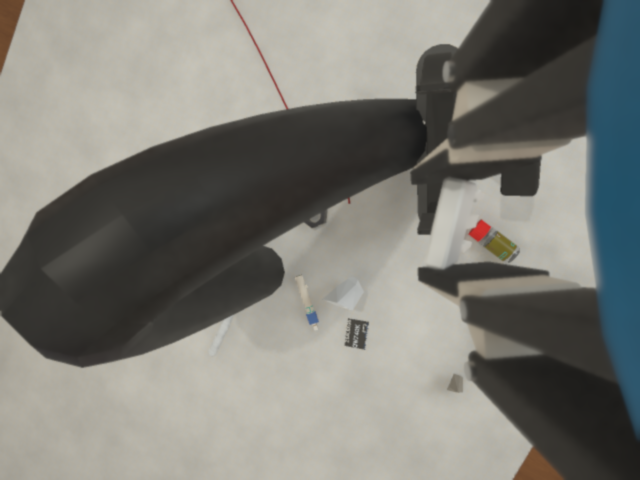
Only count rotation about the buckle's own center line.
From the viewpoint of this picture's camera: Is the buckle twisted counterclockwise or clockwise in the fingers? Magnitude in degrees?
Clockwise, 18°
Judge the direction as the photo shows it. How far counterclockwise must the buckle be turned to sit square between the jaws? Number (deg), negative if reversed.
18
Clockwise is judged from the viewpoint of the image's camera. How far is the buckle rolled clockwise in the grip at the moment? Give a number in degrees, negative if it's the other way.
18
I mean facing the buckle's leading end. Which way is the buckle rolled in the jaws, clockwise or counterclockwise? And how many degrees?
Counterclockwise, 18°
